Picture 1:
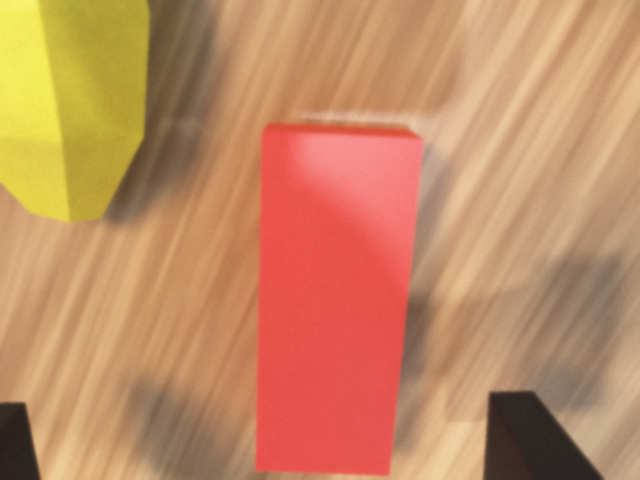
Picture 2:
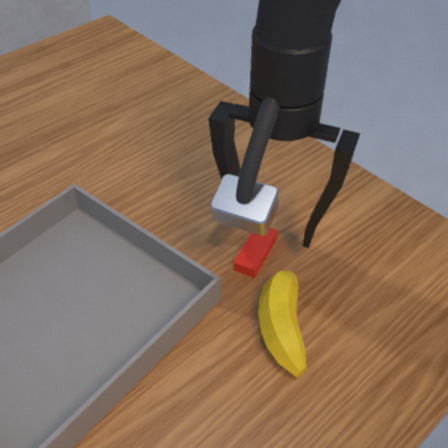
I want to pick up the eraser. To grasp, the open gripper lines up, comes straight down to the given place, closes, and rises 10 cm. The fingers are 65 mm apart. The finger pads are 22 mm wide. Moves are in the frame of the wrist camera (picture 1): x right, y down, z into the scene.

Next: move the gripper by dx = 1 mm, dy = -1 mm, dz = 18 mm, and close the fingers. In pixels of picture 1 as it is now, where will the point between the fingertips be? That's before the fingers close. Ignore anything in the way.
(274, 419)

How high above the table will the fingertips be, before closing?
6 mm

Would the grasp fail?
No.
